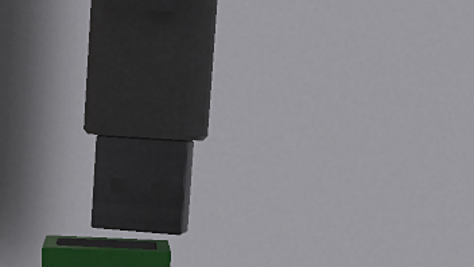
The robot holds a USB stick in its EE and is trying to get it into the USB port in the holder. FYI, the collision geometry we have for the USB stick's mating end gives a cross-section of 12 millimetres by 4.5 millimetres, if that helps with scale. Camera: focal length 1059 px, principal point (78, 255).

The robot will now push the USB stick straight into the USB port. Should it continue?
No. Tilt the USB stick's tail end 5° toward the camera, pivoting on its tip. Turn it 15° counterclockwise, as seen from its tail end. Shift the USB stick 4 mm left and 5 mm toward the camera. Then guide it straight in.
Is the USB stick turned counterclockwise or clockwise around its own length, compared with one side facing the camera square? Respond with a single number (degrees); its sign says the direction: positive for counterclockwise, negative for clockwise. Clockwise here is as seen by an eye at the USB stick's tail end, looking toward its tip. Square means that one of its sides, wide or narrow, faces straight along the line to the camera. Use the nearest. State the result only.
-13
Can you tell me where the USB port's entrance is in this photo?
(106, 243)
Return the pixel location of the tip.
(139, 230)
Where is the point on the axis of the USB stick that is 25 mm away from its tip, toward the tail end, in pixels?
(151, 34)
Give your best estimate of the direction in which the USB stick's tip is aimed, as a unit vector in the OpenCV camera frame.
[-0.06, 0.99, 0.12]
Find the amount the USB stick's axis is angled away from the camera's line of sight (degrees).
85°
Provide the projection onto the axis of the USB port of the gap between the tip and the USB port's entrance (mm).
1 mm
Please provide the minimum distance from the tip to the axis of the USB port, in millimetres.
6 mm
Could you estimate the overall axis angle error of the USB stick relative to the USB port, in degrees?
5°
